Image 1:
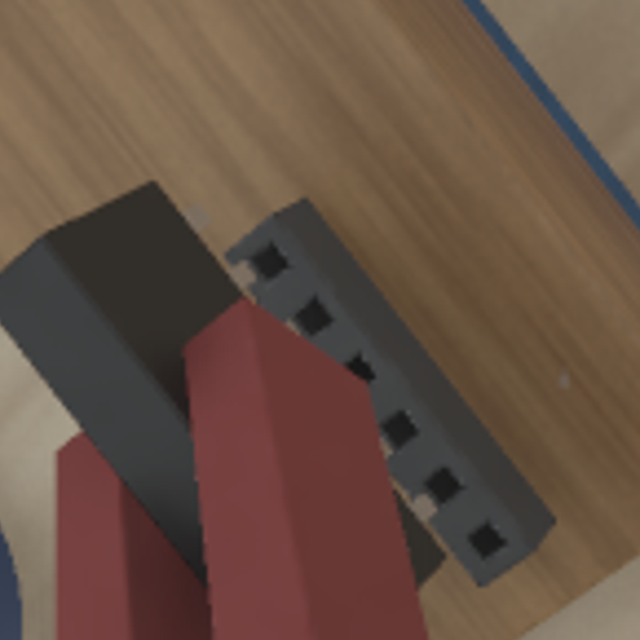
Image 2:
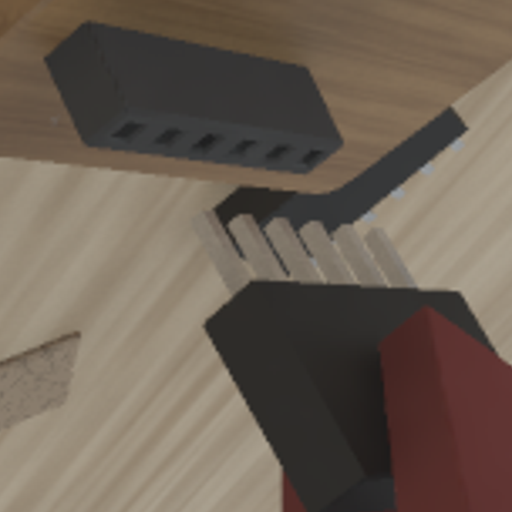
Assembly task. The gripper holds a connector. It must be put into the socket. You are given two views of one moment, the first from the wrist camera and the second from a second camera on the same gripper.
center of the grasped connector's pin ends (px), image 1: [310, 363]
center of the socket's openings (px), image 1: [377, 402]
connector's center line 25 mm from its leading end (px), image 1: [177, 463]
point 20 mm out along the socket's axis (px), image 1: [302, 466]
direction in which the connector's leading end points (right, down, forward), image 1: [0.40, -0.33, 0.85]
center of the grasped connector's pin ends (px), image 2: [292, 225]
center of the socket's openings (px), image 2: [224, 147]
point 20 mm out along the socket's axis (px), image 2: [324, 354]
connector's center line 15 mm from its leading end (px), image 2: [377, 370]
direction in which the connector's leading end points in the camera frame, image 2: [-0.47, -0.85, 0.24]
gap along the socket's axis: 7.1 mm
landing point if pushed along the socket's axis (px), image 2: [257, 154]
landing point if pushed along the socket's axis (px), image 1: [337, 343]
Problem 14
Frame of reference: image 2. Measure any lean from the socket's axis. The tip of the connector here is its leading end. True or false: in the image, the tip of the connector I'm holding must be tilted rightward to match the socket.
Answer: True
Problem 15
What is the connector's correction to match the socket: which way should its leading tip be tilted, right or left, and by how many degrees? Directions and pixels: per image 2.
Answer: Right, 4 degrees
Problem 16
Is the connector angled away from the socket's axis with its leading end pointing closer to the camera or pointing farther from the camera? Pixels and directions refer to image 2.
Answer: farther
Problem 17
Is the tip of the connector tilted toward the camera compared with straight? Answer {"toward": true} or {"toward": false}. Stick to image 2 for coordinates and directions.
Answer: {"toward": false}
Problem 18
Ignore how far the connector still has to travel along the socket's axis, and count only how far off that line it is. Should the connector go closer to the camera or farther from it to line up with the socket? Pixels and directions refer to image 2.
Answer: Closer
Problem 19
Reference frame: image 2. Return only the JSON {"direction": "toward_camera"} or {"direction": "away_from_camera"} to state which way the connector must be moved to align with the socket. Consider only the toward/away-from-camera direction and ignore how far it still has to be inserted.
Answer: {"direction": "toward_camera"}
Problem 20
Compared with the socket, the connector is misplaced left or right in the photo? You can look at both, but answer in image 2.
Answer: Right
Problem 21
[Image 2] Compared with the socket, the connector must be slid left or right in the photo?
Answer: Left
